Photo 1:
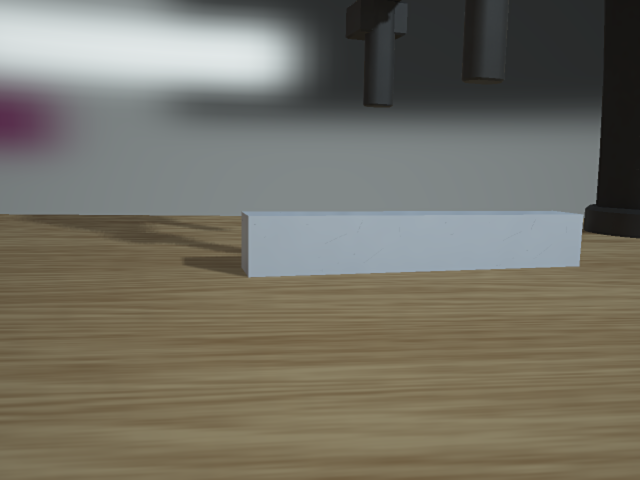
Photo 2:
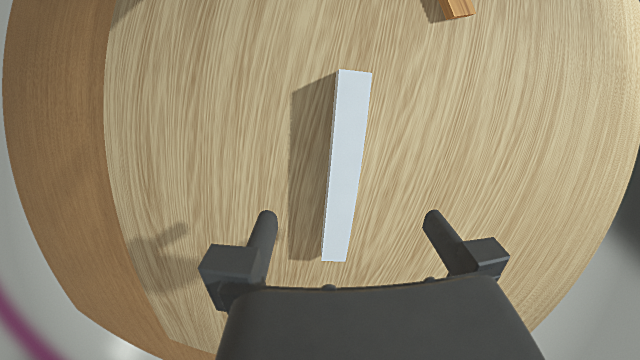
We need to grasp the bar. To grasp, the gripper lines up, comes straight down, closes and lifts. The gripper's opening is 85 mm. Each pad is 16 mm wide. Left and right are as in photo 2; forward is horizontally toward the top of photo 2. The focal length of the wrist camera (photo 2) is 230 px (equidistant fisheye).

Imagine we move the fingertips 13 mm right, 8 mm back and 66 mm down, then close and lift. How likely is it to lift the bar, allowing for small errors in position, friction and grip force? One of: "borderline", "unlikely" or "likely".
borderline
